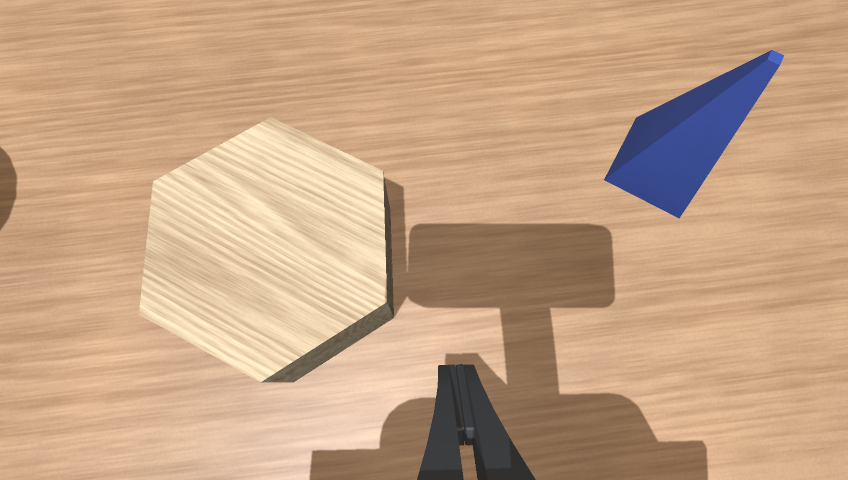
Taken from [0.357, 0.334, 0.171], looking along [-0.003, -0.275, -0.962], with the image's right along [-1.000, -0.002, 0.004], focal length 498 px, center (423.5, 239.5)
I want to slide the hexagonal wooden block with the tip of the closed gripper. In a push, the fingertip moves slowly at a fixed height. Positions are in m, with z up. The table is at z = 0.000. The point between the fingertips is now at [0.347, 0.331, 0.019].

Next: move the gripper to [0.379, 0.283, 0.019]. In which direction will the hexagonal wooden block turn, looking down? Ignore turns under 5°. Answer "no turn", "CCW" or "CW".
CCW
